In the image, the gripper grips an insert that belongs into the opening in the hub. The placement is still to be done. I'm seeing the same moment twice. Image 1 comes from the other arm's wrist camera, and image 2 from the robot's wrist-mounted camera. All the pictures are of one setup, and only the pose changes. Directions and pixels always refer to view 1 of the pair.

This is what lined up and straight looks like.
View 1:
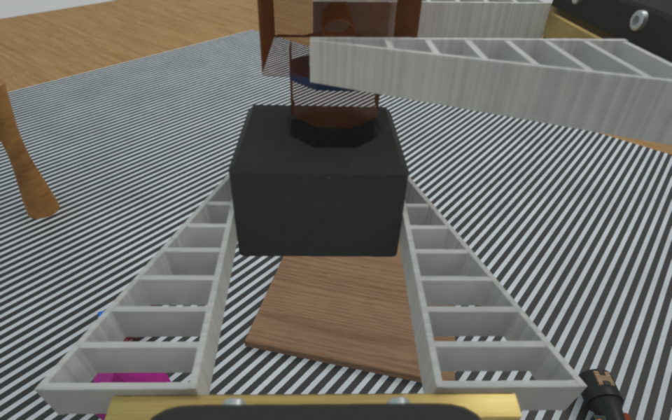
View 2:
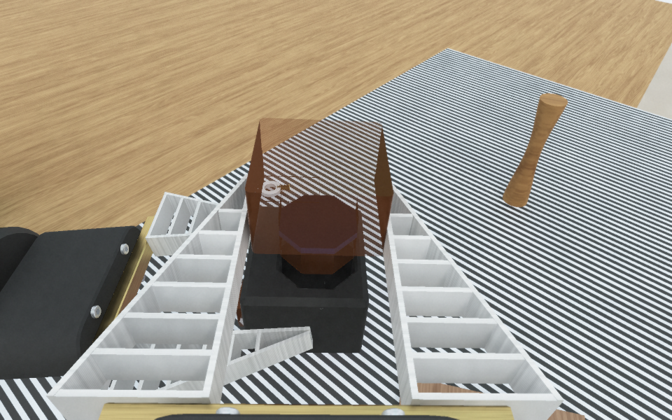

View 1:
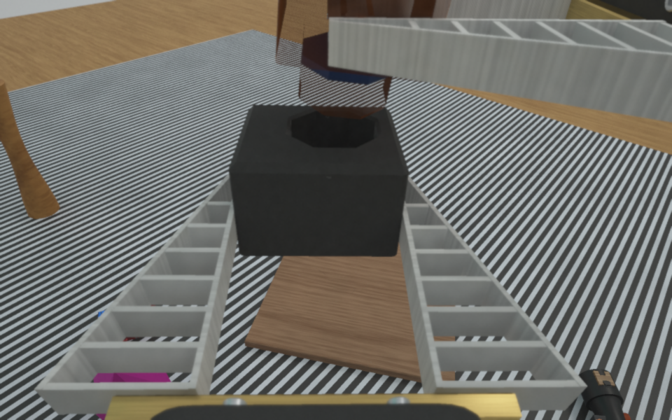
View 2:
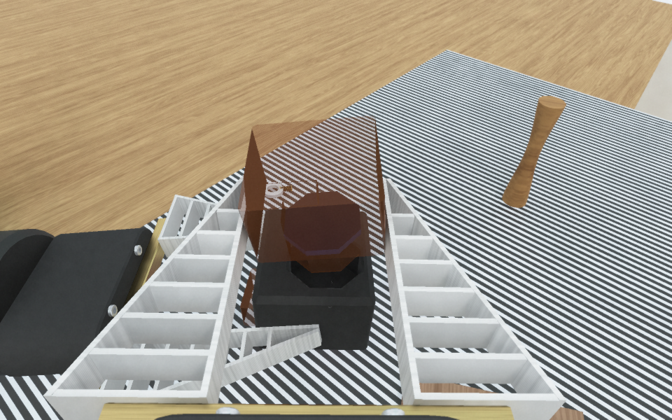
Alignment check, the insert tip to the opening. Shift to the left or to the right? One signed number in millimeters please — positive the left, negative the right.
2.2
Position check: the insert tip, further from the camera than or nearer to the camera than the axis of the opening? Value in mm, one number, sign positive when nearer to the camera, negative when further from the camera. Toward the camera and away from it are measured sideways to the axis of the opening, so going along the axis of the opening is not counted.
0.0
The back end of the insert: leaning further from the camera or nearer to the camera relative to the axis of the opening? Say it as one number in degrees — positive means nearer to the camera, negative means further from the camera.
8

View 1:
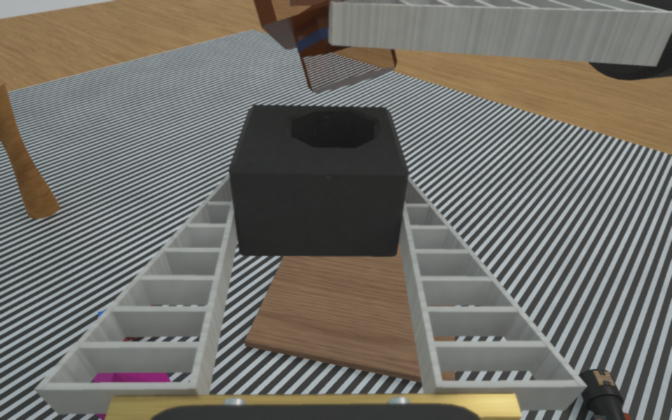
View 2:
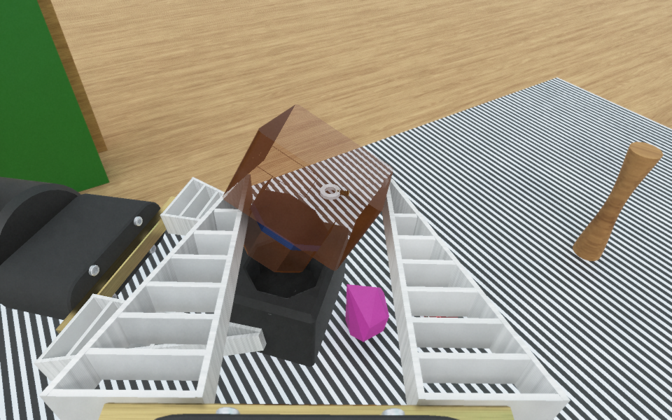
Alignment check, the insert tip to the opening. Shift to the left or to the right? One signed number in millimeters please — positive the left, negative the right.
6.0
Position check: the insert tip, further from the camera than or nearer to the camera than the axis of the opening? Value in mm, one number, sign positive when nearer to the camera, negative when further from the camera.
1.6
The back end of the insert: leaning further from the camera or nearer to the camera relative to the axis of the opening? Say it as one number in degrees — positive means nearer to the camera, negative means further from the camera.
-24
